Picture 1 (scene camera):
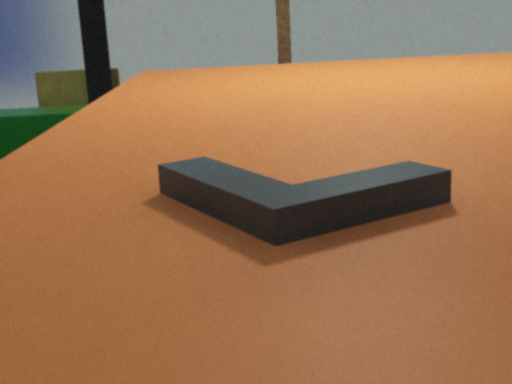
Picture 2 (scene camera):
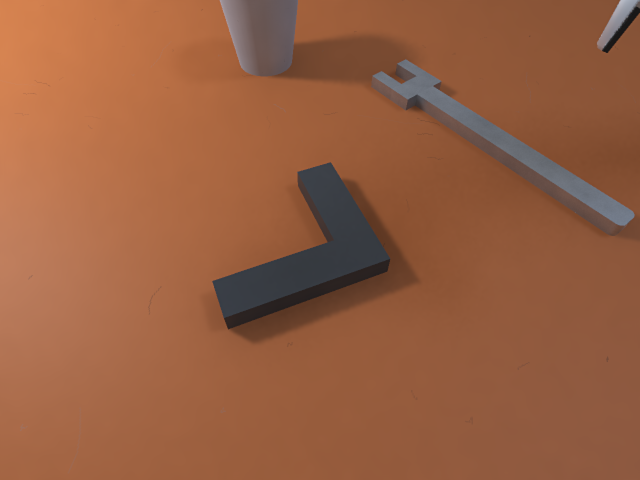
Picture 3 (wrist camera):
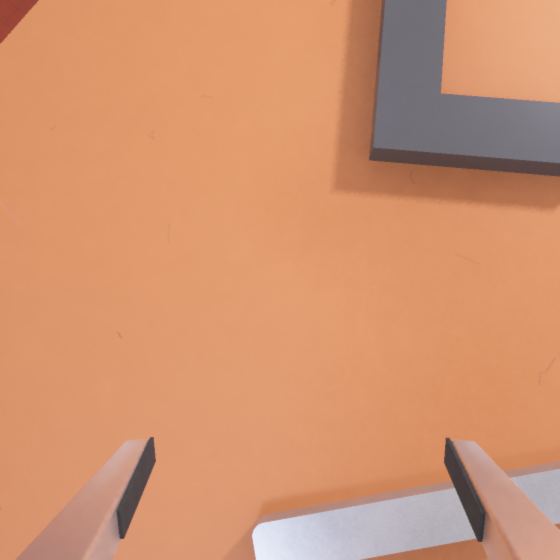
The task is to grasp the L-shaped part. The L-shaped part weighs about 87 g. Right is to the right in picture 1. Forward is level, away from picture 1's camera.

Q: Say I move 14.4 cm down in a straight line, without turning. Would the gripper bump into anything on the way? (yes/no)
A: yes
